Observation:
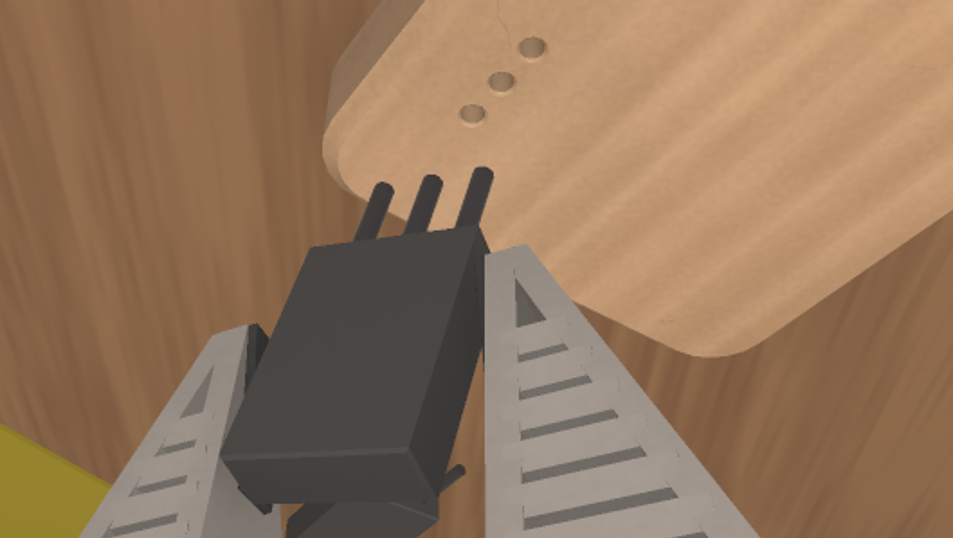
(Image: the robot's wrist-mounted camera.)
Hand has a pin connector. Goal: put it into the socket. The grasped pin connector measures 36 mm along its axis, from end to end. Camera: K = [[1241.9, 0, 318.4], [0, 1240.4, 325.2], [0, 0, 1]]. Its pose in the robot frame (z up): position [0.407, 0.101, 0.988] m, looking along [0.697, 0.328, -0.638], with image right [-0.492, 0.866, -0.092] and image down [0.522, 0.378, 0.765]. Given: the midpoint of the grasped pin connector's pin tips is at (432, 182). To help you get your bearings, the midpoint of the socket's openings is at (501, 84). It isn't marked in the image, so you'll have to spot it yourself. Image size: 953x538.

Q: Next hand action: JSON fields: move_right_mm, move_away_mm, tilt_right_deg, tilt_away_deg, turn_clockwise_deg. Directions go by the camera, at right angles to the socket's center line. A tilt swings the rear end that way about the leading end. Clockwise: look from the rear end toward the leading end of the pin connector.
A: {"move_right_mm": 6.4, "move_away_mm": 0.4, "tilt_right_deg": 11, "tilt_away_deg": 3, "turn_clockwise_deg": -35}

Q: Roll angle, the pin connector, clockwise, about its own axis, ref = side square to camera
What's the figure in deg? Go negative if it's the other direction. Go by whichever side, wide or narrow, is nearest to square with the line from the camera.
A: -35.8

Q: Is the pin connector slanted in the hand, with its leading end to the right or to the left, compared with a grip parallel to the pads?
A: right

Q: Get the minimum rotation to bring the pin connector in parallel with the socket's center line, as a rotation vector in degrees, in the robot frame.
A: [-11, -4, 0]

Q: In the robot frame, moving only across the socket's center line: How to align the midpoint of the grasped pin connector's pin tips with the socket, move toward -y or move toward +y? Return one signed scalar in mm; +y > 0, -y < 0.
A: +6

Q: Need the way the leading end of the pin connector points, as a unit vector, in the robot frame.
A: [-0.06, 0.19, -0.98]
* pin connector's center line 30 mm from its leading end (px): (344, 424)
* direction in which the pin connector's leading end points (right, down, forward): [0.29, -0.71, 0.64]
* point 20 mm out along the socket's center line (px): (501, 224)
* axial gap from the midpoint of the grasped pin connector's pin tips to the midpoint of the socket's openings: 15 mm
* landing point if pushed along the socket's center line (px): (437, 80)
